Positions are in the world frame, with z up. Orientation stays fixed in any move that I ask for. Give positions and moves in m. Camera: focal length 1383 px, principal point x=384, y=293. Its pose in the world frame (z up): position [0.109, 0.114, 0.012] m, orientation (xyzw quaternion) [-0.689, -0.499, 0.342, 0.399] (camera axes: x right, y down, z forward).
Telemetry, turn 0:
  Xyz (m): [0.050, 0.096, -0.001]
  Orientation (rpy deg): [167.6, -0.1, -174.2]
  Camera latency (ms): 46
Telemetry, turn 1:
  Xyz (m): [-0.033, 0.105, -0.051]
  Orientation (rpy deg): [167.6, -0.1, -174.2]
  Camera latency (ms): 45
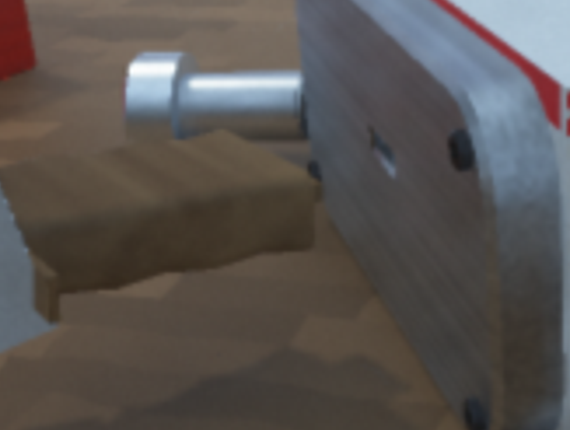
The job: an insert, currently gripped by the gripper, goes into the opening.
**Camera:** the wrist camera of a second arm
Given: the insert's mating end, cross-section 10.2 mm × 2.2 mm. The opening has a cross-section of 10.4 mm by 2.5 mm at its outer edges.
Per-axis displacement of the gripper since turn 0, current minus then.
[-0.083, 0.009, -0.050]
